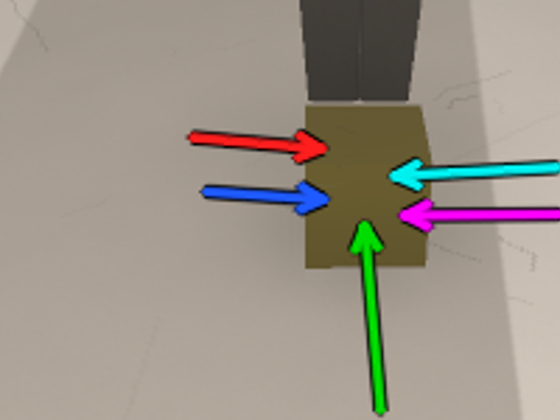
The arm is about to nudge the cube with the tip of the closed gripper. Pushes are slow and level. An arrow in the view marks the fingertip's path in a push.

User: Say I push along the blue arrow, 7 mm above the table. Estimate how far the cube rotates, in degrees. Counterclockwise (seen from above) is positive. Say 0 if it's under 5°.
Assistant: 0

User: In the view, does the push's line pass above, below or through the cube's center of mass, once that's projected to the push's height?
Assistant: Through it

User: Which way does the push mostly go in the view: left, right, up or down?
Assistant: right
